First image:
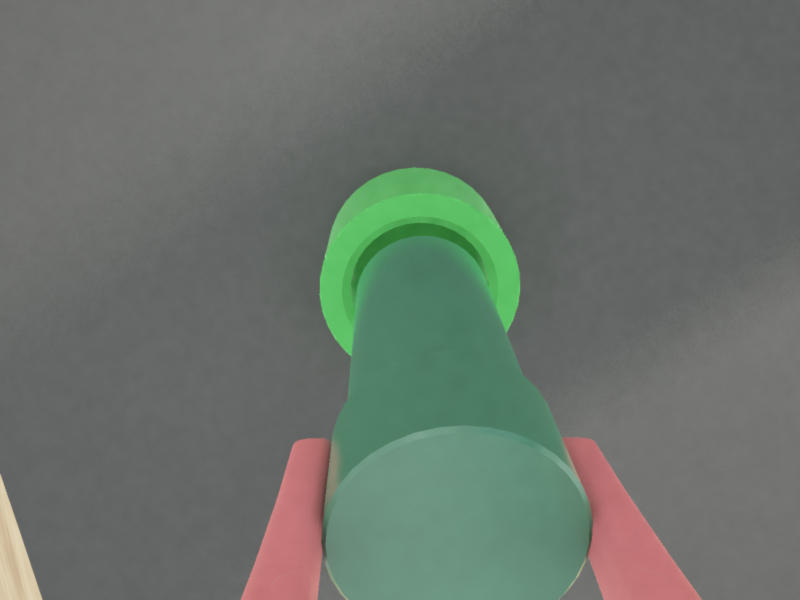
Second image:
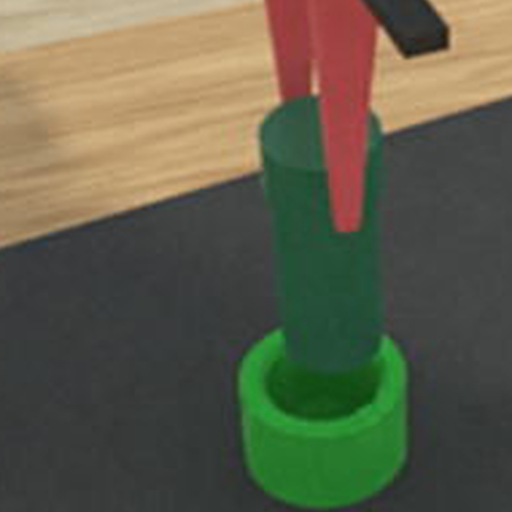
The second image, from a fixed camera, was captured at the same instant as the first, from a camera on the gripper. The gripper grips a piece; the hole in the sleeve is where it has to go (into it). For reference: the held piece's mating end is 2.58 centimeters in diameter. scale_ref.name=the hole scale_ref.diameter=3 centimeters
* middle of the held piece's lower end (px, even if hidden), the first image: (421, 294)
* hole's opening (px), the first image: (420, 292)
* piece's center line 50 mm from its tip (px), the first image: (442, 438)
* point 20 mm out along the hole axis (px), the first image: (425, 331)
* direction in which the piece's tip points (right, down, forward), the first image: [-0.03, -0.39, 0.92]
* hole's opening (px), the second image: (322, 374)
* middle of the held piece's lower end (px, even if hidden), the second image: (333, 342)
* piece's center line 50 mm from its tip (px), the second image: (324, 194)
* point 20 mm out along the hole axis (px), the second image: (319, 318)
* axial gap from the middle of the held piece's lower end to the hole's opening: 9.9 mm
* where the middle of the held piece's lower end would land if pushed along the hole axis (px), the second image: (334, 370)
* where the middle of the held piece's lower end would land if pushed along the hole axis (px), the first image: (418, 277)

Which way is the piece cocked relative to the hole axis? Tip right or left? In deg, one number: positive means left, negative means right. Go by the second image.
-1

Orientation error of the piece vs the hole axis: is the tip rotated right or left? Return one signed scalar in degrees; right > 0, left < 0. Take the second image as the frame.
1

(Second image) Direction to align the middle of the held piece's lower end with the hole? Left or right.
left

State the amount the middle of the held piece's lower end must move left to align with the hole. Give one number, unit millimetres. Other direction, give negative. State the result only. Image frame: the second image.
3.1

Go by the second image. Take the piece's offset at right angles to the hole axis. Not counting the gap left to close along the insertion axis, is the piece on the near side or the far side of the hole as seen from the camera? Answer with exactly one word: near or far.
far
